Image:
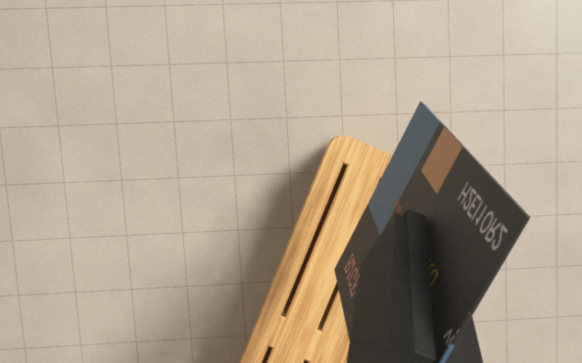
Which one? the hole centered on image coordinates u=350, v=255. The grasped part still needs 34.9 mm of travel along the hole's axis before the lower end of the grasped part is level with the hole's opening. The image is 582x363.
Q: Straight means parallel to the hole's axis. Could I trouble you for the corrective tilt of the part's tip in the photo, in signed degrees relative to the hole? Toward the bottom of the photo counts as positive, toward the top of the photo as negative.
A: +15°
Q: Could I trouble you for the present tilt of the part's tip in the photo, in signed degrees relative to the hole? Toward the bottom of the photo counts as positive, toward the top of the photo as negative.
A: -15°
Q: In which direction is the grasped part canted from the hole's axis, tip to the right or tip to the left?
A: Left
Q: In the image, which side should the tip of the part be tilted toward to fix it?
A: Right
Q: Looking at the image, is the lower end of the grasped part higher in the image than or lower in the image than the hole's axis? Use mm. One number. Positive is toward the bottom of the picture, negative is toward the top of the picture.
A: -25
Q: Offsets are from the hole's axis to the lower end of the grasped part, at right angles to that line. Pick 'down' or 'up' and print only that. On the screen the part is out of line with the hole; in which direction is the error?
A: up
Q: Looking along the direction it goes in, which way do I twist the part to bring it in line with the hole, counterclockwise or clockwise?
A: Twist it 2° counterclockwise.
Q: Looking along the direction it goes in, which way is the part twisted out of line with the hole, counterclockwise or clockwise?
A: It's twisted 2° clockwise out of line.
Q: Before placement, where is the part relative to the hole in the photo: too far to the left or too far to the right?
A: It's too far to the right.
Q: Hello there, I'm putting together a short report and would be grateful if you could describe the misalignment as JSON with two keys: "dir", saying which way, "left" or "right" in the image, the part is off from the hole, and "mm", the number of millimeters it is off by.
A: {"dir": "right", "mm": 6}
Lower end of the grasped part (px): (376, 188)
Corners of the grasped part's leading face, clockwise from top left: (417, 105), (420, 106), (338, 266), (336, 265)
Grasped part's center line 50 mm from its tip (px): (410, 263)
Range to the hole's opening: 23.9 cm
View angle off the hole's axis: 10°
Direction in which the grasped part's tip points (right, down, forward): [-0.15, -0.40, 0.91]
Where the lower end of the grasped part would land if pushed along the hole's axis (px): (368, 181)
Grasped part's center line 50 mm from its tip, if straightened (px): (396, 205)
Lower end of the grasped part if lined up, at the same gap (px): (355, 275)
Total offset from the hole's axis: 25 mm
